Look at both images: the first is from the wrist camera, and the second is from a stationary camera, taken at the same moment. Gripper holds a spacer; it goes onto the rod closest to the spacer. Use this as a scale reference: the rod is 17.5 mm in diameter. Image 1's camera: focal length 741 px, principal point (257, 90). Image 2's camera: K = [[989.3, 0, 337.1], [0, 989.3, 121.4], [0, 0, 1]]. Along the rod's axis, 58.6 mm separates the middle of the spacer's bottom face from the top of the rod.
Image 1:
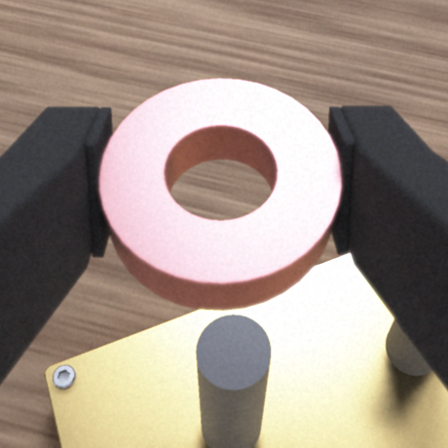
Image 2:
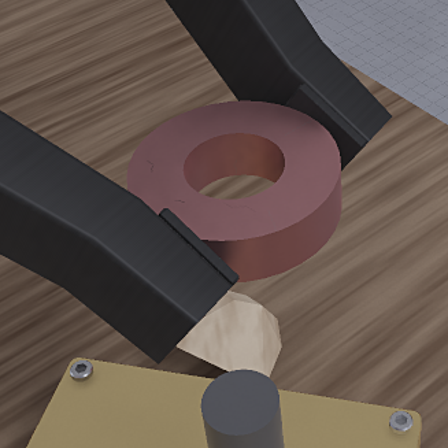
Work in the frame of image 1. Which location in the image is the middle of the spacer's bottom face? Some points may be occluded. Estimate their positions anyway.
(221, 204)
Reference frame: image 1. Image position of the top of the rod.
(233, 350)
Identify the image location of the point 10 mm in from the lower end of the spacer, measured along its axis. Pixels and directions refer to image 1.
(221, 171)
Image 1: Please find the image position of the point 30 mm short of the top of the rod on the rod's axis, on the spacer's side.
(235, 295)
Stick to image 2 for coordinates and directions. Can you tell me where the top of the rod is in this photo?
(240, 401)
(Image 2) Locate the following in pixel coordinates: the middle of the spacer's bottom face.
(239, 207)
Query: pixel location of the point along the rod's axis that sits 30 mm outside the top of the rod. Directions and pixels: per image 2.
(228, 311)
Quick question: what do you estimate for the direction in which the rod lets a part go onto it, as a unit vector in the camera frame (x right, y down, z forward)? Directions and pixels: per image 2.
[0.02, 0.79, 0.62]
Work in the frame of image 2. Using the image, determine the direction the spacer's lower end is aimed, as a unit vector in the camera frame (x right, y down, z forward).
[0.02, 0.79, 0.62]
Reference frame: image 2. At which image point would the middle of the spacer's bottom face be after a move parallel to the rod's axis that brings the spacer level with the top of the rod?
(261, 399)
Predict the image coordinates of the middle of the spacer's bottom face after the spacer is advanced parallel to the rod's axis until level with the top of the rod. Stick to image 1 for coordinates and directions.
(221, 334)
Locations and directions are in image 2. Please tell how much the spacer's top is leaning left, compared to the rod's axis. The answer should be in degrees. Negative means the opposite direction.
0
